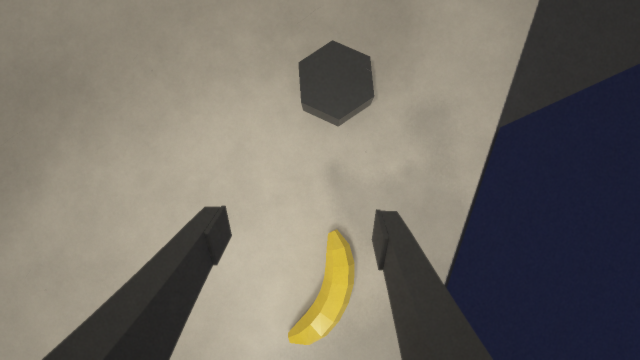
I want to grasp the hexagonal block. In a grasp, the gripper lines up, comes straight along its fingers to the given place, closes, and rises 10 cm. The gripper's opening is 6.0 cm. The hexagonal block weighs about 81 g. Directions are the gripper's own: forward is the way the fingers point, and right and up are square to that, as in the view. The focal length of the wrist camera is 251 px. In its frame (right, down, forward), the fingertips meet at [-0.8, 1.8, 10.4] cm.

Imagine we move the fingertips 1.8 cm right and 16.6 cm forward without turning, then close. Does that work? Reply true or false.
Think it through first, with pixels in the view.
Open fingertips: [304, 117] and [365, 118]
Their height above the table: 1.2 cm
Way in: clear.
The fingers overlap it by 1.0 cm from their tips.
They meet a corner or a slope.
That's too steep for friction to hold.
Answer: false

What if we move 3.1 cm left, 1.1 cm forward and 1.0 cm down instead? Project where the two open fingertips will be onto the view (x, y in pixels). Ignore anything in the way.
[177, 221] and [302, 224]

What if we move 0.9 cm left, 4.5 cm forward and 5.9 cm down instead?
[252, 248] and [339, 250]

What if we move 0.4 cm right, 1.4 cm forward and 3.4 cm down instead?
[256, 254] and [369, 258]

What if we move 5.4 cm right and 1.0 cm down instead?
[356, 242] and [497, 246]

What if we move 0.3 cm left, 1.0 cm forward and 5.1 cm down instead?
[245, 283] and [353, 287]

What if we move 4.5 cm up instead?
[206, 112] and [388, 114]

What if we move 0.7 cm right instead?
[247, 221] and [391, 225]

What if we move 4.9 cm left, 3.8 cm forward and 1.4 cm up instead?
[157, 151] and [270, 153]
